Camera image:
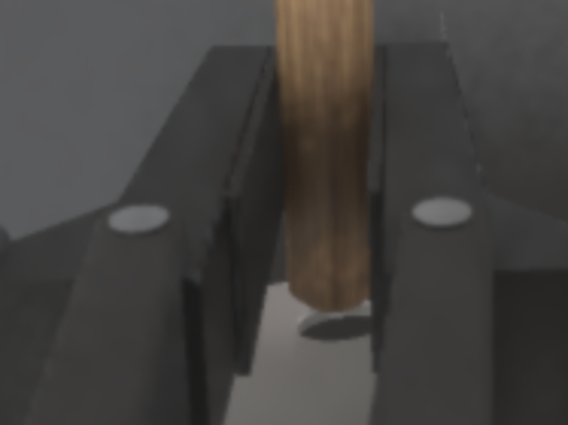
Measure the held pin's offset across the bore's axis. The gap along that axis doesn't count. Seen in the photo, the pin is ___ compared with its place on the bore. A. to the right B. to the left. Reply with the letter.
B
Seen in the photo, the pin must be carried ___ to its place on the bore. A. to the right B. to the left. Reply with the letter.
A
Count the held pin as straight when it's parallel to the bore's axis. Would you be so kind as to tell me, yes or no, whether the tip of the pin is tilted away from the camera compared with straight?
Yes
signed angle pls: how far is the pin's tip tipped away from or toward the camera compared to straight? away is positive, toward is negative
+8.8°
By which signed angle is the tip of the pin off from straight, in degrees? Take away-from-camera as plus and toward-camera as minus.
+8.8°
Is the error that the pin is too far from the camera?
No
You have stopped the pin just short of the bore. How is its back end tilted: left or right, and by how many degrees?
Right, 3.4°
